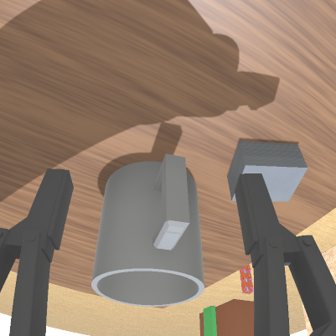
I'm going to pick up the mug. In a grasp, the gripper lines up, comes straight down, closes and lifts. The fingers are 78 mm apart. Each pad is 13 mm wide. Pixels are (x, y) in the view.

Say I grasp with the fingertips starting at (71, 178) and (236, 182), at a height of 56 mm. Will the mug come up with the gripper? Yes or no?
No
